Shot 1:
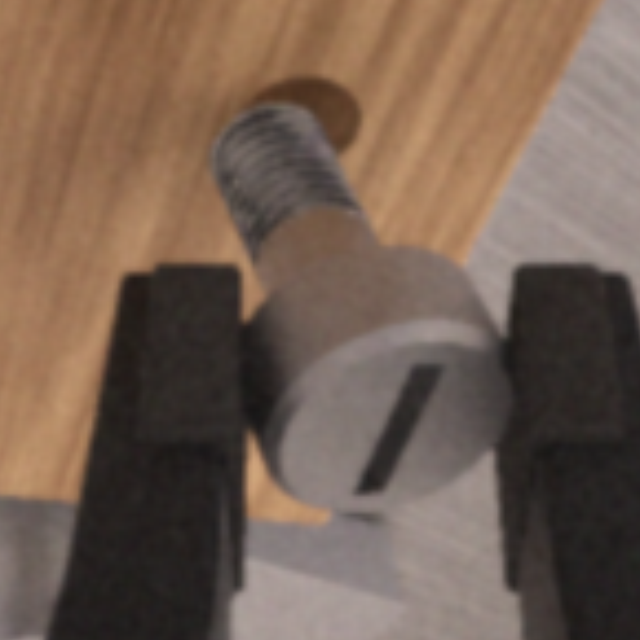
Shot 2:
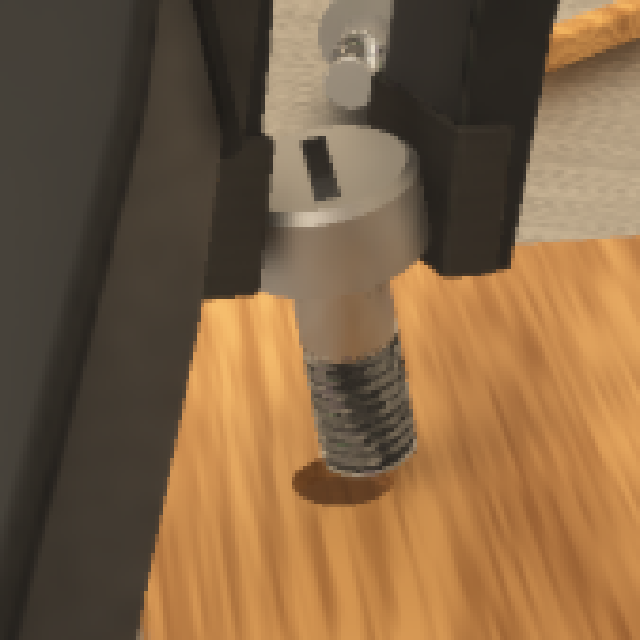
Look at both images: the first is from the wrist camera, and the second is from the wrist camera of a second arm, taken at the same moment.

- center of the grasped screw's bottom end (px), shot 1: [265, 147]
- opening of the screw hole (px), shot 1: [301, 124]
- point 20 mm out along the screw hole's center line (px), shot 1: [329, 261]
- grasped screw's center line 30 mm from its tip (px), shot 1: [361, 353]
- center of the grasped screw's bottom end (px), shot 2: [369, 452]
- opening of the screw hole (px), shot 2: [343, 480]
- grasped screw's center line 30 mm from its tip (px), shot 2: [332, 238]
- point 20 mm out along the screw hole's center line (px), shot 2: [341, 329]
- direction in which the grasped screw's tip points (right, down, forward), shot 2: [0.11, 0.92, 0.38]
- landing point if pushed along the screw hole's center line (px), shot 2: [370, 470]
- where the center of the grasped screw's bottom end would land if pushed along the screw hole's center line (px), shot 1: [262, 132]

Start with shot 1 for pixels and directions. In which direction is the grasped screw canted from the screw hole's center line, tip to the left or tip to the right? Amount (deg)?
left, 10 degrees

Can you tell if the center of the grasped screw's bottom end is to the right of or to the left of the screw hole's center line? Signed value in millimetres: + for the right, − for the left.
-3.9

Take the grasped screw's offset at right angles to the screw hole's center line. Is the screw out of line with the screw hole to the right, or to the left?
left

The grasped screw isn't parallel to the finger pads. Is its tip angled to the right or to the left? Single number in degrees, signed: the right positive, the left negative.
-17

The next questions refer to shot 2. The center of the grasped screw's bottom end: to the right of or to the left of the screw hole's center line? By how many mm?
right, 3.2 mm

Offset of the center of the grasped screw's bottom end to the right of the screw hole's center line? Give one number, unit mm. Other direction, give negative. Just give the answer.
3.2
